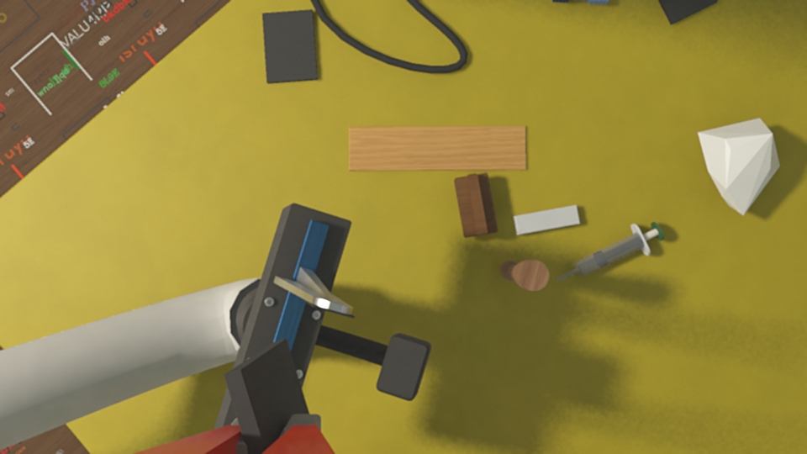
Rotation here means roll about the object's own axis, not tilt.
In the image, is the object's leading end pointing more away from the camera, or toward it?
away
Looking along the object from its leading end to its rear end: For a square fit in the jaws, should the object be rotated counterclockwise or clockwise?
counterclockwise
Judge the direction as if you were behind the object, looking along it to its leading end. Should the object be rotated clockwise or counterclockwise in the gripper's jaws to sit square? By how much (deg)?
18 deg clockwise
